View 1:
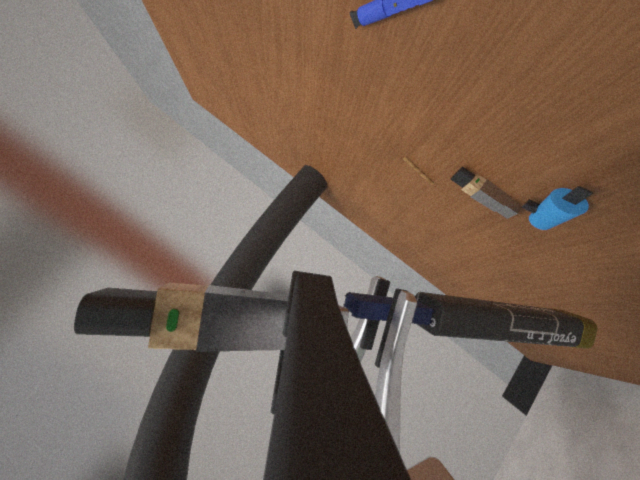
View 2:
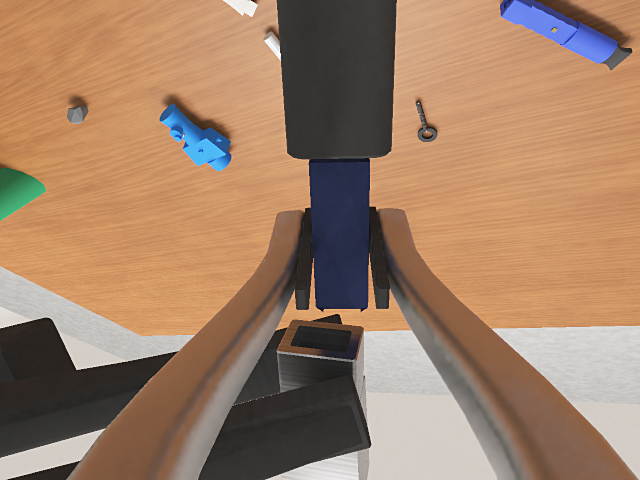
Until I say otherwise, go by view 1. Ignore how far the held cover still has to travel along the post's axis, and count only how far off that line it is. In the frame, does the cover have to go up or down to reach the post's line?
It has to go up in the frame.

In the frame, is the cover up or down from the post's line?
It's down from the line in the frame.

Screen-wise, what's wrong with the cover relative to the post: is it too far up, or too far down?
It's too far down on the screen.

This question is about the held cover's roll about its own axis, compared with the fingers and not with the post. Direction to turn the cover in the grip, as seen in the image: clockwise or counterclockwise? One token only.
clockwise

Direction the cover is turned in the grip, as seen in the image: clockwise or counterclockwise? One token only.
counterclockwise

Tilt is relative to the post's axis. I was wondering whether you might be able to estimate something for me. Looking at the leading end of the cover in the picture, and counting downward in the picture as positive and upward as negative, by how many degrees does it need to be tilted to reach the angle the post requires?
+2°

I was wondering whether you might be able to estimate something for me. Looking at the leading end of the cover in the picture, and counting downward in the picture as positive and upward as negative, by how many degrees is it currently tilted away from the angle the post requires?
-2°

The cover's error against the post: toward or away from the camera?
Toward

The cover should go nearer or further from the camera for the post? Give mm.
Further, 2.3 mm.

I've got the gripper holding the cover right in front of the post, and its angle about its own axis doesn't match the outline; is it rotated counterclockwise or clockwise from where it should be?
It's rotated 10° counterclockwise from where it should be.

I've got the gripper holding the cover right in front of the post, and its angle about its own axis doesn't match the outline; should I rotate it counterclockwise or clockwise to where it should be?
Rotate it 10° clockwise.
